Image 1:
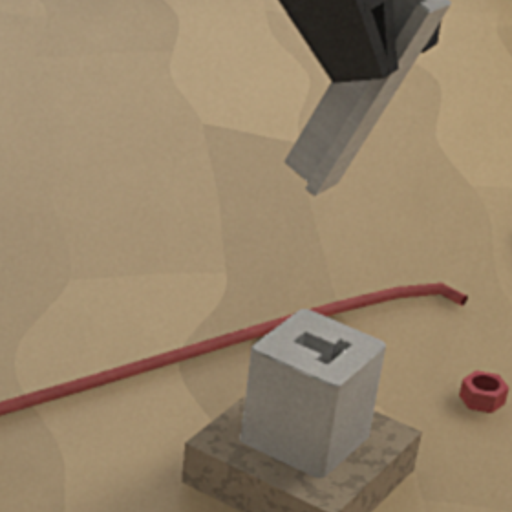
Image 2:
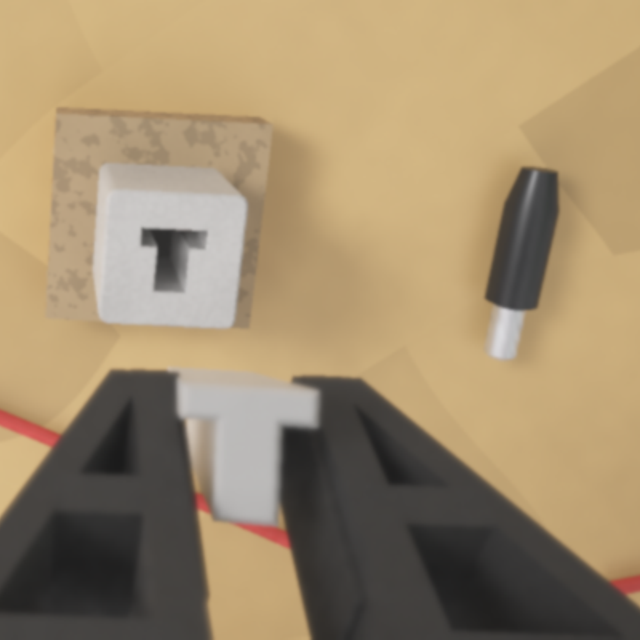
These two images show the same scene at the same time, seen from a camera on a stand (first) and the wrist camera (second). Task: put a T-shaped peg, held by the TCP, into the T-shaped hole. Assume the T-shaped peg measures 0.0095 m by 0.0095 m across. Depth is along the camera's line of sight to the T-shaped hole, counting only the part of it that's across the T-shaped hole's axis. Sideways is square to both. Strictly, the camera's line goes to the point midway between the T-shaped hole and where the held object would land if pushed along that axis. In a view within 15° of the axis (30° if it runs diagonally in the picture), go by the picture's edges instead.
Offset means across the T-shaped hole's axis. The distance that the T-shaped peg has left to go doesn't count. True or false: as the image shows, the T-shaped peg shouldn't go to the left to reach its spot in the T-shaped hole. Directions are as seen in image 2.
True

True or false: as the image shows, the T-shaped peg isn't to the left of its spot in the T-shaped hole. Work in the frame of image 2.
False

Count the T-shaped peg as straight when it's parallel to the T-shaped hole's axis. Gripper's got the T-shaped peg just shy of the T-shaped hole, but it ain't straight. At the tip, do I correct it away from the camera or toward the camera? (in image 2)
Toward

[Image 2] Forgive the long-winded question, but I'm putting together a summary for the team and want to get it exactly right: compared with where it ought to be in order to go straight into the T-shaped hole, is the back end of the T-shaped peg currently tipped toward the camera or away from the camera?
Toward

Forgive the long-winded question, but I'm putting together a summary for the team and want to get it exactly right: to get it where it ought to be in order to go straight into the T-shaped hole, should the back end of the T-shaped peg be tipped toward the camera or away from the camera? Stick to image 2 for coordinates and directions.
Away

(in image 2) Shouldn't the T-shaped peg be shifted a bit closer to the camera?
Yes

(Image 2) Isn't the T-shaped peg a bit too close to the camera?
No

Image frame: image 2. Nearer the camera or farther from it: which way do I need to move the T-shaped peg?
Nearer the camera.
